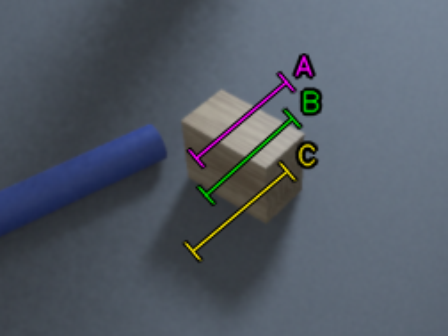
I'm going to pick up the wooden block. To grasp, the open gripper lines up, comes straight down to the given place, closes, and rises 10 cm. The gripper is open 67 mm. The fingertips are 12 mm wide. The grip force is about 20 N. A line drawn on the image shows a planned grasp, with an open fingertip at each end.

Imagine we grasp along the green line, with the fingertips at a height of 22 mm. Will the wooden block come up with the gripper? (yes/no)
yes
